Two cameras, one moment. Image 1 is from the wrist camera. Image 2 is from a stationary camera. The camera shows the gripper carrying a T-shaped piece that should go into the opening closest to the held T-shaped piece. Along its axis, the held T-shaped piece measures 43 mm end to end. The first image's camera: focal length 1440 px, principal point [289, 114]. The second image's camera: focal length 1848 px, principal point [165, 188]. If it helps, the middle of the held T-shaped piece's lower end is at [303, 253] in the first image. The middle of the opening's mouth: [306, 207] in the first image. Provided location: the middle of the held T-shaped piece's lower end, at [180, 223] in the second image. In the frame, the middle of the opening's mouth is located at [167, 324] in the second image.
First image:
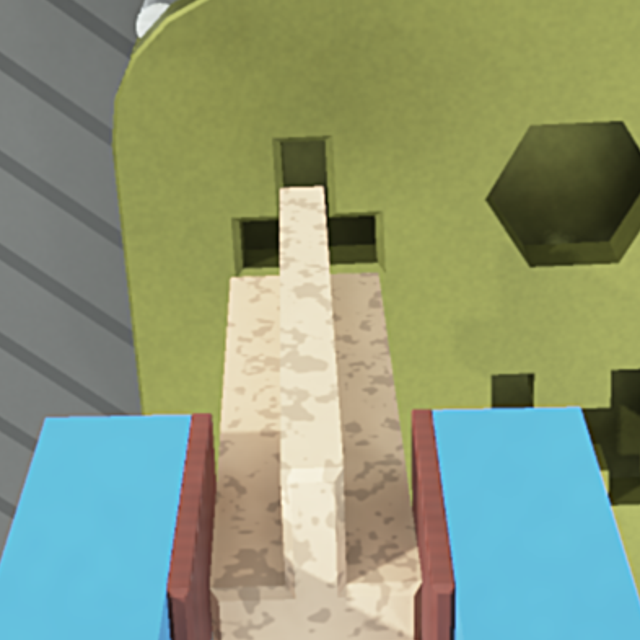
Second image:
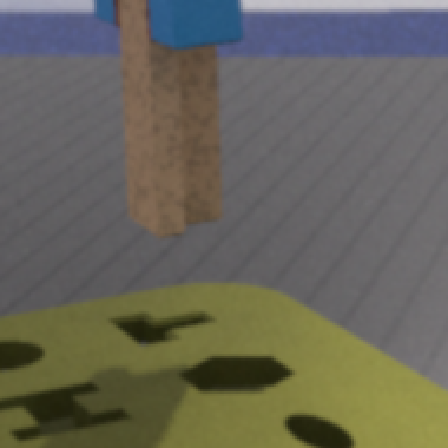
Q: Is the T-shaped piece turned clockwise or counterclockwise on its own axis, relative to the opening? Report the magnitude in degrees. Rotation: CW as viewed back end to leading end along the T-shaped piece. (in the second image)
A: clockwise, 1°
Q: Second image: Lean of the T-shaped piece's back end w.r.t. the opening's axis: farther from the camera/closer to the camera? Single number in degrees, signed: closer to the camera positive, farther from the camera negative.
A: 1
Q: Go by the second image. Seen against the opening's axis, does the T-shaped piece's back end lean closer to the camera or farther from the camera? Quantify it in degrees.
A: closer, 1°
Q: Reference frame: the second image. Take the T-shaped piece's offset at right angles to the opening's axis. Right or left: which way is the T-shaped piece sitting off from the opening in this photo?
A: right
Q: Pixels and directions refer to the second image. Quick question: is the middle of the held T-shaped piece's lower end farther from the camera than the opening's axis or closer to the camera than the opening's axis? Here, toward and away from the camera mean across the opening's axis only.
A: farther
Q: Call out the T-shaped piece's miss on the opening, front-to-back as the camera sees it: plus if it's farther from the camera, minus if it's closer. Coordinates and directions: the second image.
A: +1 mm
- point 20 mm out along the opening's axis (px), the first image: [304, 303]
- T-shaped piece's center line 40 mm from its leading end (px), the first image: [314, 531]
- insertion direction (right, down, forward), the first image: [0.02, -0.36, 0.93]
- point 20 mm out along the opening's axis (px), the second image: [160, 206]
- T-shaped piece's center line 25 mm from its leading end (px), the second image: [175, 72]
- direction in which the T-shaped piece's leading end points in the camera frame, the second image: [0.04, 0.96, 0.27]
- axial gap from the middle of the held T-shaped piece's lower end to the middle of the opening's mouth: 1.7 cm
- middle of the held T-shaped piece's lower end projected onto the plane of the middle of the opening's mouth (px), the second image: [186, 320]
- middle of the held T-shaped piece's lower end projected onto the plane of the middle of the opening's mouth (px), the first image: [305, 177]
